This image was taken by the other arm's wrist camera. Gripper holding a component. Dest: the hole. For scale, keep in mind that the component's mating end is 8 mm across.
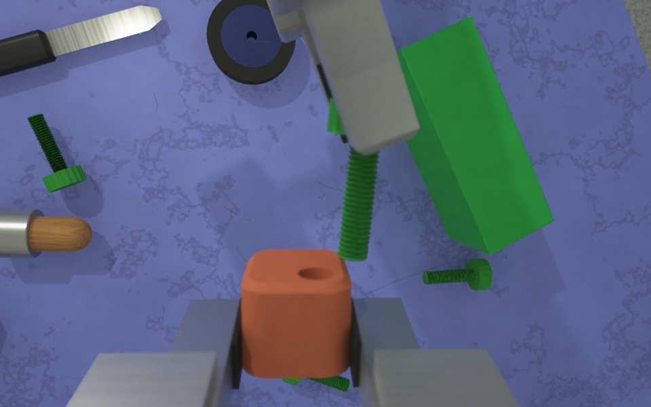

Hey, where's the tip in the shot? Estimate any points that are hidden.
x=352, y=256

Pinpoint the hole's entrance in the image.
x=316, y=273

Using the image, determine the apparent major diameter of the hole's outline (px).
37

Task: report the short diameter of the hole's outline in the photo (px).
12

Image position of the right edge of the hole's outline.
x=334, y=273

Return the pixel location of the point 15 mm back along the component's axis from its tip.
x=358, y=199

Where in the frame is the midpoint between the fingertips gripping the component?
x=372, y=138

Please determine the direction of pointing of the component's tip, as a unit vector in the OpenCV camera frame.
[-0.10, 0.98, 0.20]

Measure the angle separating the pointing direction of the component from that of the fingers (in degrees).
25

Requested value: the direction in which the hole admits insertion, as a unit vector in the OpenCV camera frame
[-0.01, 0.98, 0.19]

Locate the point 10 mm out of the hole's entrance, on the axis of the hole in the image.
x=316, y=233

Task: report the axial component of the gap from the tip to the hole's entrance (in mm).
3

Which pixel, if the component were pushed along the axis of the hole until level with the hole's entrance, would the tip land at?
x=351, y=267

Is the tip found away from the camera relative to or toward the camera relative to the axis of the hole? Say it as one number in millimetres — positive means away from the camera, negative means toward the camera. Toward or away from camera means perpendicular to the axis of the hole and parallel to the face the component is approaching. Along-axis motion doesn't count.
5

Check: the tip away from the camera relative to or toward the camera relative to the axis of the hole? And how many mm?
5 mm away

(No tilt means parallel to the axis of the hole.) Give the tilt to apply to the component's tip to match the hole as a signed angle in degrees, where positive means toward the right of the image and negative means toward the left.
+5°

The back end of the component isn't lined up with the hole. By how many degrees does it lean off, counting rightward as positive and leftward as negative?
+5°
